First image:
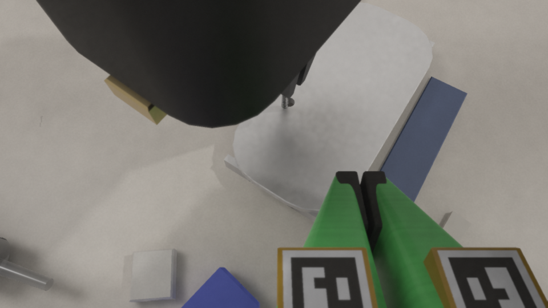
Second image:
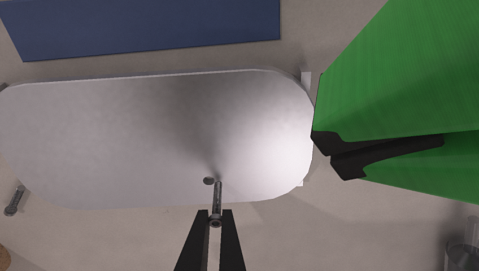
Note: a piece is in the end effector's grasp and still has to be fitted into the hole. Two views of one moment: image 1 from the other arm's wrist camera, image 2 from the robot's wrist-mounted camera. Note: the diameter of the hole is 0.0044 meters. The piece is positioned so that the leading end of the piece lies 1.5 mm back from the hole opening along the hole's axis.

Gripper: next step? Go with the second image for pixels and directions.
Move the piece 0.0035 m to the left and 0.0005 m further from the camera. Then slide it straight in.
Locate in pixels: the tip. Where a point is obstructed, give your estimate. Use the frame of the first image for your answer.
[284, 106]
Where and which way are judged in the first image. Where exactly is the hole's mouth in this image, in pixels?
[289, 102]
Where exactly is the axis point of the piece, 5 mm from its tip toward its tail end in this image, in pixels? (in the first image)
[285, 99]
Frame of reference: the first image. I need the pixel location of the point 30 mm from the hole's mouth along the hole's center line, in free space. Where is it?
[292, 57]
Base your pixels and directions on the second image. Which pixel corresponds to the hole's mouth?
[208, 180]
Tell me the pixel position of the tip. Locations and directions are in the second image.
[218, 183]
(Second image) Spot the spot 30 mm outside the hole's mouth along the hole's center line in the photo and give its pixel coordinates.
[201, 252]
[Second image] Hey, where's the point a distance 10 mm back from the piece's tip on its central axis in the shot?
[216, 203]
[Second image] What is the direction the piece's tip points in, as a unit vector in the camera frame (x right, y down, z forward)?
[-0.01, -0.56, 0.83]
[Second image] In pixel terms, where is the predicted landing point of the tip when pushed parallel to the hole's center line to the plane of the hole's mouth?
[218, 180]
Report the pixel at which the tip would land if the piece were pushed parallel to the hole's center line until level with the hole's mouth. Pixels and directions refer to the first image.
[284, 108]
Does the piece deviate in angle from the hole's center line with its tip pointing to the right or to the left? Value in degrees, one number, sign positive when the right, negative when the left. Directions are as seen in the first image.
-0.1
